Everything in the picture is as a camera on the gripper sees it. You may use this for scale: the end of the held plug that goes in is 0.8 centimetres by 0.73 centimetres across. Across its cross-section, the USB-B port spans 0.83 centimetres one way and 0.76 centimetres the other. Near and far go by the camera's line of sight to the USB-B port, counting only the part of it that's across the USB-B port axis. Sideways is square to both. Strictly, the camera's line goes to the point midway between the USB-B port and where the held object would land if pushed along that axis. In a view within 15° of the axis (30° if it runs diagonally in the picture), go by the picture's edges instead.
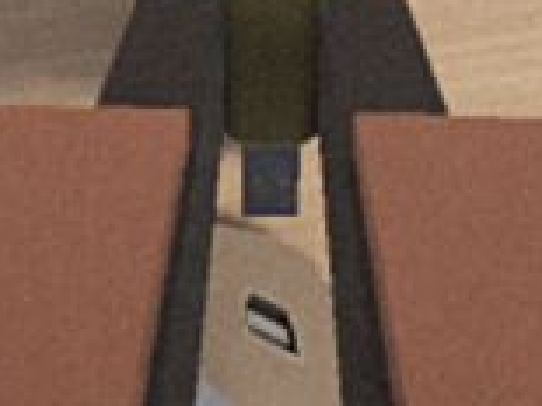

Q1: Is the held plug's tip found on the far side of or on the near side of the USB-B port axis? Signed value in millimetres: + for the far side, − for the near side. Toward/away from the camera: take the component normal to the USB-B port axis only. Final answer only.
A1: 4
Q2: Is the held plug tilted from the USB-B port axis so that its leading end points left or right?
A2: right
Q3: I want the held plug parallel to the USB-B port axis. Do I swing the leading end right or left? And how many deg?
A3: 30° left
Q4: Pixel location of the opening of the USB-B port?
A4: (270, 322)
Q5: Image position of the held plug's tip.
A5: (270, 201)
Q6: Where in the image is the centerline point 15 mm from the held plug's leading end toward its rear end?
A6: (270, 103)
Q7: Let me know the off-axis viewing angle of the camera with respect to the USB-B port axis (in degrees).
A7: 58
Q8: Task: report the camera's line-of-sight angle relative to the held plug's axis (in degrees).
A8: 55
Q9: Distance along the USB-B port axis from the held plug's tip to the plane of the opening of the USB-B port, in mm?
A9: 11 mm
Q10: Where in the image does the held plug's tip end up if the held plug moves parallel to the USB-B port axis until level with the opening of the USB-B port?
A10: (228, 257)
